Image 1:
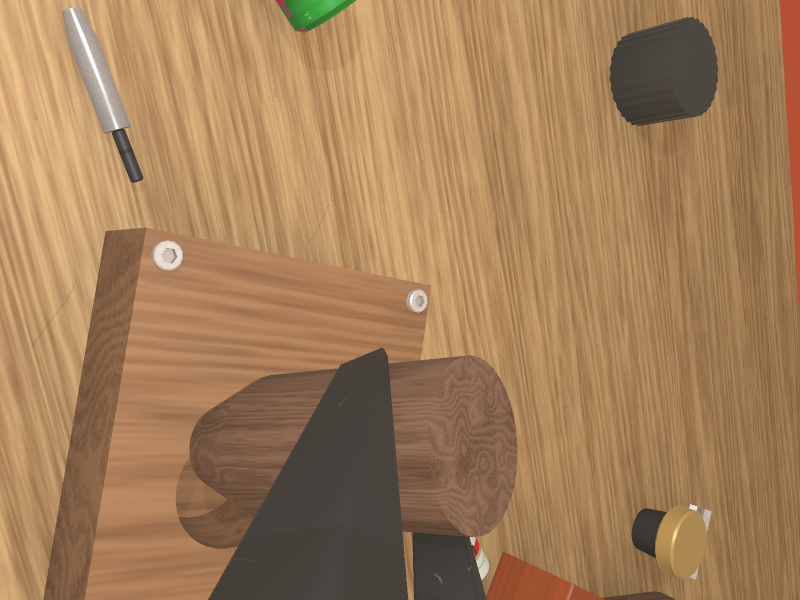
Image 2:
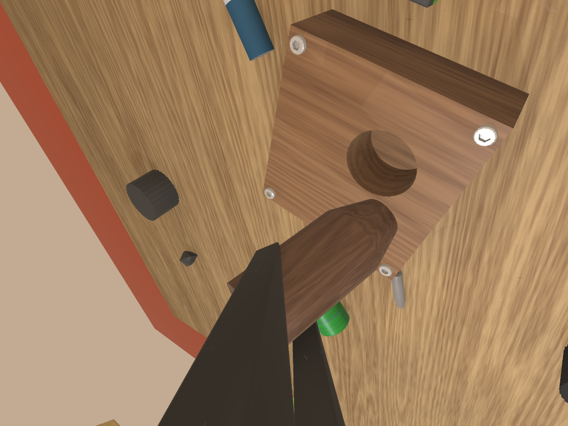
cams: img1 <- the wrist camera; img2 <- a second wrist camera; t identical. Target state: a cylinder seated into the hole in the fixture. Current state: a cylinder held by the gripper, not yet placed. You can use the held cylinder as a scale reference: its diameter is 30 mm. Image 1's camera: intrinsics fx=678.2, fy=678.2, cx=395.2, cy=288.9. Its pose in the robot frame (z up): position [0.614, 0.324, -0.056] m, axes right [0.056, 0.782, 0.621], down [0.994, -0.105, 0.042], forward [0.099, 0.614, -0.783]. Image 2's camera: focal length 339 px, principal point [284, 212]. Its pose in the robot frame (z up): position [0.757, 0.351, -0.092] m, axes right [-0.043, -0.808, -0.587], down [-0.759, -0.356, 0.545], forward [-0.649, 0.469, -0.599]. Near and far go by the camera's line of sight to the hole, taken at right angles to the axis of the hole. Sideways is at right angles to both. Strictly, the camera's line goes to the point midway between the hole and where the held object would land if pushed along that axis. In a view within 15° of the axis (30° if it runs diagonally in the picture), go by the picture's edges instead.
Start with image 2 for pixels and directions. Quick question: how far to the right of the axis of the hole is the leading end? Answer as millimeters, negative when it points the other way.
13.9
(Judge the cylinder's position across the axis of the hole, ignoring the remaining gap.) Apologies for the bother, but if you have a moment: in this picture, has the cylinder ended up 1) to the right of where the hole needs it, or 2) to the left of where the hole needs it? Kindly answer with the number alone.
1
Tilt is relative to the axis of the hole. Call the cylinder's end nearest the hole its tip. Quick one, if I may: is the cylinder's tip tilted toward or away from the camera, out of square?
Toward
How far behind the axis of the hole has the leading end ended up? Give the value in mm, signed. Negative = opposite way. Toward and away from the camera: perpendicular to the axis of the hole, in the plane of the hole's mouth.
11.0
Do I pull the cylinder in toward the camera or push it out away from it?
Pull it in toward the camera, 11.0 mm.
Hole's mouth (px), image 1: [236, 486]
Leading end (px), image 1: [222, 446]
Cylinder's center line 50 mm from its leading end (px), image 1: [399, 444]
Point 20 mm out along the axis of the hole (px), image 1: [274, 509]
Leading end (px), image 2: [380, 217]
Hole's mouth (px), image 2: [379, 164]
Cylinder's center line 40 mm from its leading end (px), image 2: [307, 273]
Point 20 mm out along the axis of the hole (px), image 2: [358, 188]
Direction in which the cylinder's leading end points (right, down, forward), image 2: [0.78, -0.53, 0.33]
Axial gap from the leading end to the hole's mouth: 13.5 mm
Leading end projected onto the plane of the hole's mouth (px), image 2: [392, 200]
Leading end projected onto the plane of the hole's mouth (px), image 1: [199, 434]
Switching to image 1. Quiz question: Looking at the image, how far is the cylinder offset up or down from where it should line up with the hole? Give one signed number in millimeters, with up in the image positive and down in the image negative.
+6.2 mm
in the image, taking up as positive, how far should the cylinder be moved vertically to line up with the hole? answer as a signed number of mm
-6.2 mm
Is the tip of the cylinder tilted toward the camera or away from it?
toward
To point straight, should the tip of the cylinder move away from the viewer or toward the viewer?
away
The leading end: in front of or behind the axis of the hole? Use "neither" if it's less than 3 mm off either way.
In front
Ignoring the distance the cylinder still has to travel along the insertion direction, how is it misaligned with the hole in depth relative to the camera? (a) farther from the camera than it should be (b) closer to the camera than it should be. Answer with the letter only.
b
